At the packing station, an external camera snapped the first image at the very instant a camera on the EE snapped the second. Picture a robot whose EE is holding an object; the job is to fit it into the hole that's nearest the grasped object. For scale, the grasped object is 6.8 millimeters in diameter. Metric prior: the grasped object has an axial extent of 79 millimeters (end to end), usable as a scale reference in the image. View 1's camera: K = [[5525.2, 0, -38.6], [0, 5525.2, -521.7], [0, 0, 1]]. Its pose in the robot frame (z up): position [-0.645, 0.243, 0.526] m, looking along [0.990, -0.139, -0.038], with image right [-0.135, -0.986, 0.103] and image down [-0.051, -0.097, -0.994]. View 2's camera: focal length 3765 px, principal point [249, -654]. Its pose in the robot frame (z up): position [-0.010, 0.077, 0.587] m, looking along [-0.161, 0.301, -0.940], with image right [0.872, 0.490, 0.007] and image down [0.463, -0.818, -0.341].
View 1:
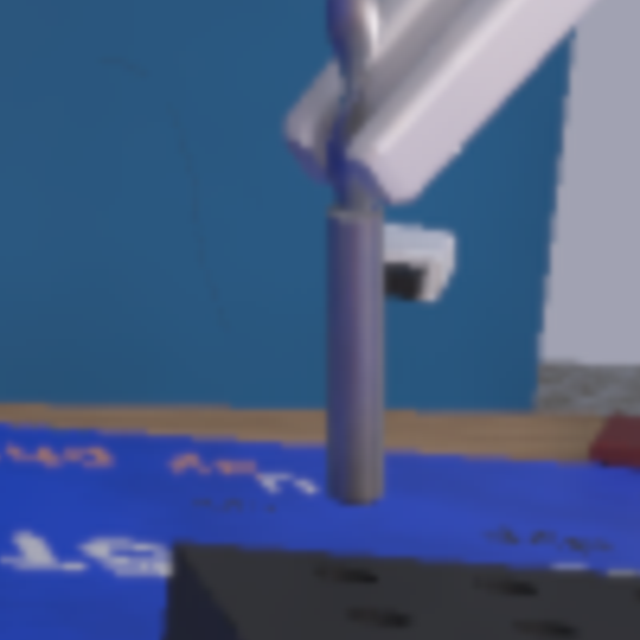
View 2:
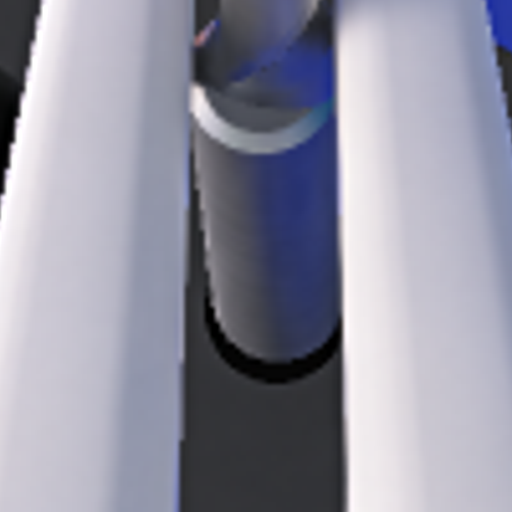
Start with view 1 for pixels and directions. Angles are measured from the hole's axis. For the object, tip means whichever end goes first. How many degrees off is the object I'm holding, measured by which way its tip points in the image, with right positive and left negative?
6°

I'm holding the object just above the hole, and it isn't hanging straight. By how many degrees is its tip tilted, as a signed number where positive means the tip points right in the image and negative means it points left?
6°

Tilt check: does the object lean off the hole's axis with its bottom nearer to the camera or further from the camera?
Further

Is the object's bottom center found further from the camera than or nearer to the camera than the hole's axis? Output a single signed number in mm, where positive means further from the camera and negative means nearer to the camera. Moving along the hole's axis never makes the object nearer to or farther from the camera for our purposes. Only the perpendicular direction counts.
0.2
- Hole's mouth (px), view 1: [344, 575]
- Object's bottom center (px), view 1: [355, 497]
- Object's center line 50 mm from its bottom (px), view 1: [354, 84]
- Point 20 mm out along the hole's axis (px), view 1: [363, 406]
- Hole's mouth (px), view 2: [276, 309]
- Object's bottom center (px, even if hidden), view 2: [278, 299]
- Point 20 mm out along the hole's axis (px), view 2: [282, 268]
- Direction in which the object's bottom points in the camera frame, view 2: [0.03, 0.50, 0.87]
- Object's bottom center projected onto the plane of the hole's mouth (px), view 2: [276, 316]
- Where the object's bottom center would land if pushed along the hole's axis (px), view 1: [347, 575]
